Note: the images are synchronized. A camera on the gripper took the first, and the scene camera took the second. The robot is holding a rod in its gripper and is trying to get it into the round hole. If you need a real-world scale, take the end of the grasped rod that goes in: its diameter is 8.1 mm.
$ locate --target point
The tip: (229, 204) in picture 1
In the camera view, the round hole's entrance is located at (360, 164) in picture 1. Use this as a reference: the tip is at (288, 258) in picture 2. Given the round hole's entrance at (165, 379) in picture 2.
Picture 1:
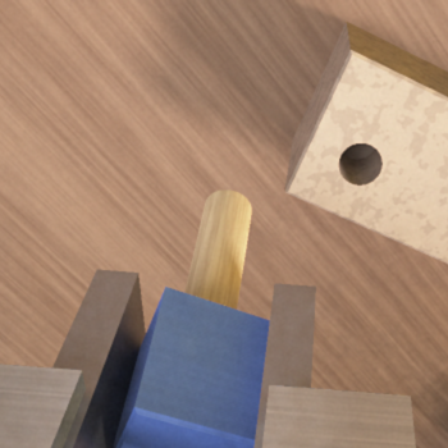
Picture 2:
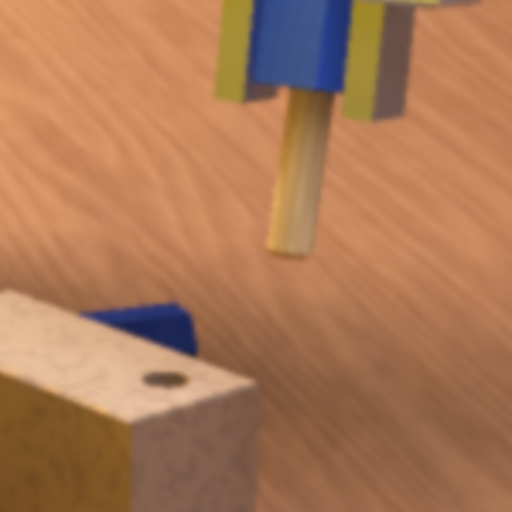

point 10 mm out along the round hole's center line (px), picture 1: (362, 181)
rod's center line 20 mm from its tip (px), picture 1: (213, 286)
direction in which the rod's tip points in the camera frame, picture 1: [0.05, -0.72, 0.69]
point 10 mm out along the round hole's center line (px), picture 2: (166, 328)
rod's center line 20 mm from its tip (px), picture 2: (304, 146)
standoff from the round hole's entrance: 27.3 mm
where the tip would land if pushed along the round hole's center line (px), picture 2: (284, 402)
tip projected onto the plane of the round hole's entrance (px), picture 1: (245, 155)
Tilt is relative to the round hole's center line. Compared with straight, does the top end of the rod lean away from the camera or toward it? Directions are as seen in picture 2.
away
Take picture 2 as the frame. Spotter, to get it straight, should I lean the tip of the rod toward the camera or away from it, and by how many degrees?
Away from the camera, 15°
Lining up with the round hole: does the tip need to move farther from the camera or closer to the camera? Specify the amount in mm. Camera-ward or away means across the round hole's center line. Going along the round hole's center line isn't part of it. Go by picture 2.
10.1 mm farther
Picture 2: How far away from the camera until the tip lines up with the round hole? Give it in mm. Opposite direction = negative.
+10.1
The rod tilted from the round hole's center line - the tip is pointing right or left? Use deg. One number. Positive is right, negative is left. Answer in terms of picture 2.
-7
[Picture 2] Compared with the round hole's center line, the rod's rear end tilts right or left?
right
